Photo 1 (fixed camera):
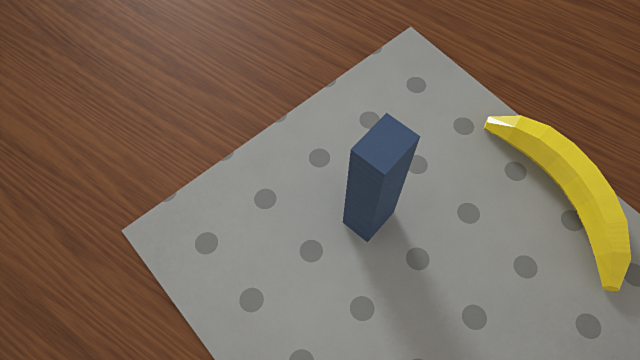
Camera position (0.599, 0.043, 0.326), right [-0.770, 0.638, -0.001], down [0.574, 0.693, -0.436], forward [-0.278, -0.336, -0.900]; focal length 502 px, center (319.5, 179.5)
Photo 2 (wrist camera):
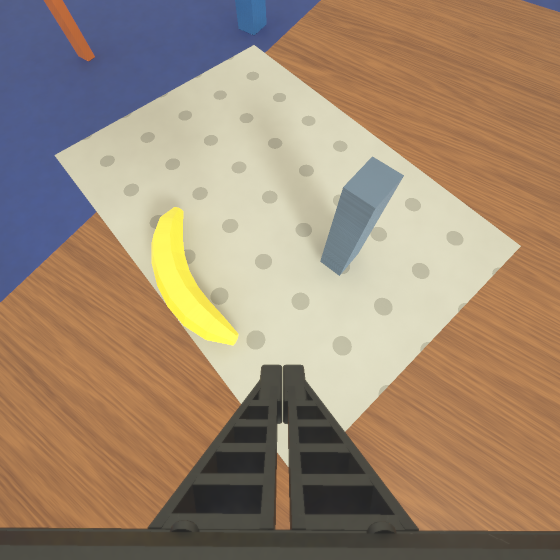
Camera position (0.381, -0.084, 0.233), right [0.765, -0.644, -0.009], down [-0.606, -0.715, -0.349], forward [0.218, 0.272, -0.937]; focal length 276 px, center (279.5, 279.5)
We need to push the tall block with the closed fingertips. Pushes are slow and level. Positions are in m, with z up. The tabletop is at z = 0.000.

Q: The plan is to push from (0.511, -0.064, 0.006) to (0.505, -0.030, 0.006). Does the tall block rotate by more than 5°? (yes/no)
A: yes
